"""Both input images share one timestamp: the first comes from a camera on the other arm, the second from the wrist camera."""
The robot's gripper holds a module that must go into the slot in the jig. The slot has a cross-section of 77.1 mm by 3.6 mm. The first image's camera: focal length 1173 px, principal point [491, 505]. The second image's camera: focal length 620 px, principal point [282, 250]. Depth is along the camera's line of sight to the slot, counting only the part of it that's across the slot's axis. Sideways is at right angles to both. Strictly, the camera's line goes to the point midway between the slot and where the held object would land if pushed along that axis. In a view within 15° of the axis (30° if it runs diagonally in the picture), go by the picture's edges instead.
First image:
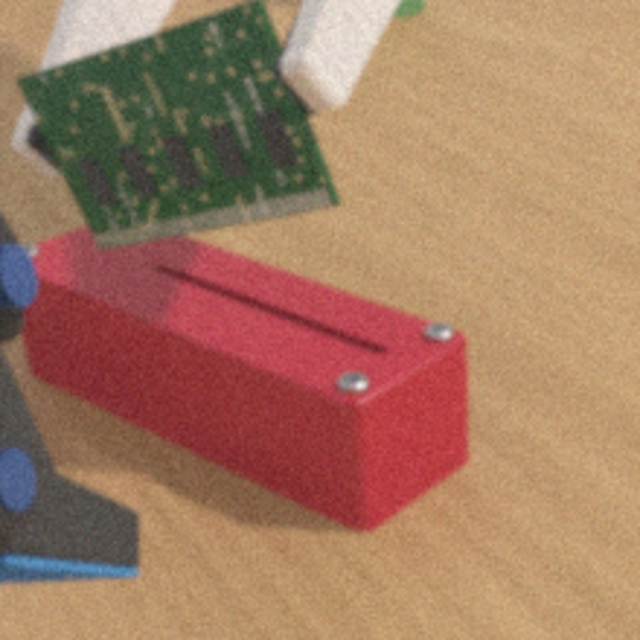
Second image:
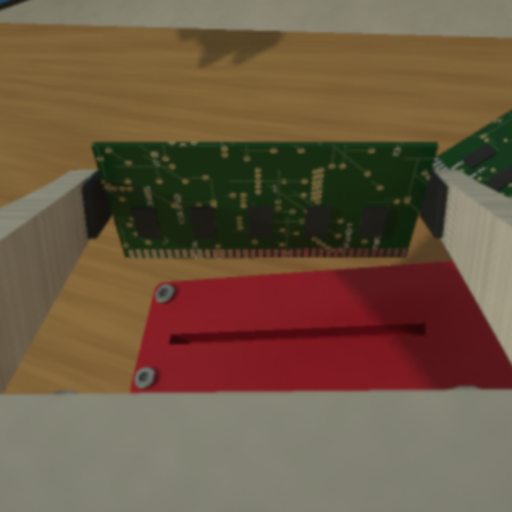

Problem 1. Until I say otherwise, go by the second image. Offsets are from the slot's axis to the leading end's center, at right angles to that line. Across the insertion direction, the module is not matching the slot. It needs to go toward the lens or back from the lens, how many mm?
Toward the lens, 10.2 mm.
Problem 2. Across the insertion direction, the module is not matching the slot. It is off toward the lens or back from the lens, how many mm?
Back from the lens, 10.2 mm.
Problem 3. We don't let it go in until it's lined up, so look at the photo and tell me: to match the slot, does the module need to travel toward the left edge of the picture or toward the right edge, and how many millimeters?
Toward the left edge, 6.7 mm
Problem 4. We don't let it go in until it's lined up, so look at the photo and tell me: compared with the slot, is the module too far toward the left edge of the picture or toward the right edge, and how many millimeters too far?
Toward the right edge, 6.7 mm
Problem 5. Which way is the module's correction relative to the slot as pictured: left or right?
Left
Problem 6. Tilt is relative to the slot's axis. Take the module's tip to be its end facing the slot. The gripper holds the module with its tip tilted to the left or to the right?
The tip is tilted to the left.
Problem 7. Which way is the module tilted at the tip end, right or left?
Left
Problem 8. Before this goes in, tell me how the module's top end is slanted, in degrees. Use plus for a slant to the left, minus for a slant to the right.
-18°
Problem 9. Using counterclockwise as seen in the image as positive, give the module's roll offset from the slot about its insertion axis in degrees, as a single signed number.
8
